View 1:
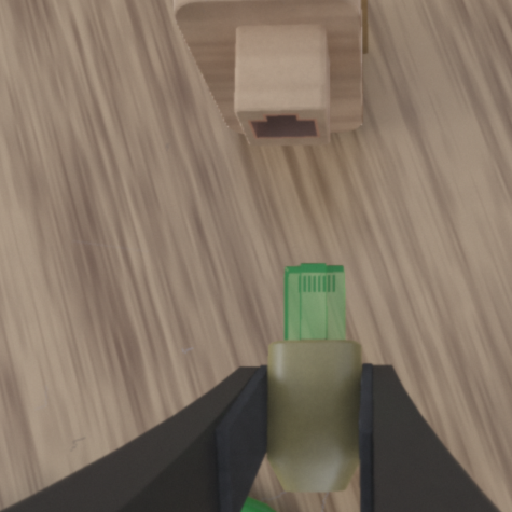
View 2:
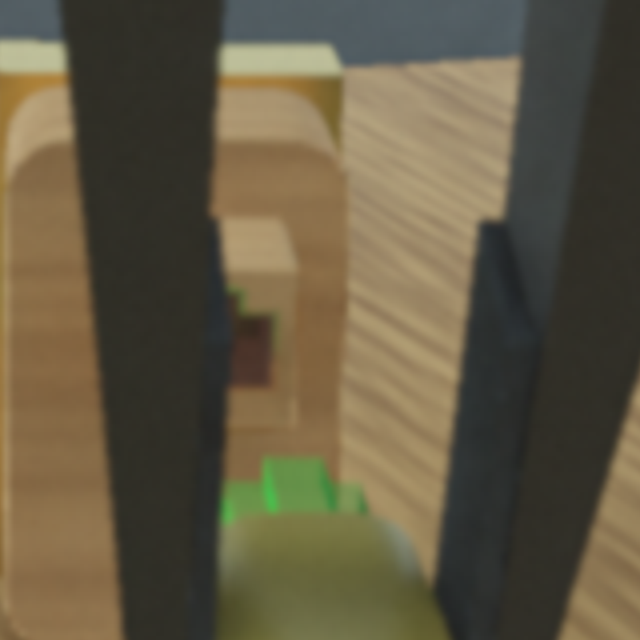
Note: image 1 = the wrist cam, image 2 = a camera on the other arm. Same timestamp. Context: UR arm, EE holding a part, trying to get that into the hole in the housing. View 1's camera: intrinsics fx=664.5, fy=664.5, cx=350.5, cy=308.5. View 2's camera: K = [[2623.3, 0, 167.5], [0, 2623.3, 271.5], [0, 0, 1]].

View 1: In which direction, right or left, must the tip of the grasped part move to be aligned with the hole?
left
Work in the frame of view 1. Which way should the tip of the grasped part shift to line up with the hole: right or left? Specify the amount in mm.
6 mm left
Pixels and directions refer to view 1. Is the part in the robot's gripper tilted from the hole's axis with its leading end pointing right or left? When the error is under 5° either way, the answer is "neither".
neither
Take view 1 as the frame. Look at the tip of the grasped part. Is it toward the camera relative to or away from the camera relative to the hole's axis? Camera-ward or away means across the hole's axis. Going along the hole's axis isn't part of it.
away
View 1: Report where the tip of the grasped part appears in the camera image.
(315, 269)
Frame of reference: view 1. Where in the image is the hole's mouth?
(284, 128)
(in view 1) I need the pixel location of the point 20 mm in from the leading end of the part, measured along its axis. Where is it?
(315, 369)
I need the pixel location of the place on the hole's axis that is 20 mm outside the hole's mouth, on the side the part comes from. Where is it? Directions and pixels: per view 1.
(284, 225)
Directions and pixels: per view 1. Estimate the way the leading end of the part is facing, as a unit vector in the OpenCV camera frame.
[-0.01, -0.98, 0.17]
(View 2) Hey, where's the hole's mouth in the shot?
(208, 350)
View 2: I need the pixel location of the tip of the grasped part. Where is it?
(291, 516)
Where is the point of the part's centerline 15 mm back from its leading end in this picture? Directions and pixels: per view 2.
(308, 586)
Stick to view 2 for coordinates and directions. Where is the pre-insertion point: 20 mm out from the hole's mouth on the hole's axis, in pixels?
(222, 423)
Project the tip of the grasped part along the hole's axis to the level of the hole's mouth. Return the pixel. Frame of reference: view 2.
(265, 407)
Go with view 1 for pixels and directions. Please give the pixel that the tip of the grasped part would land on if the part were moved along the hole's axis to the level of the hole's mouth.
(315, 140)
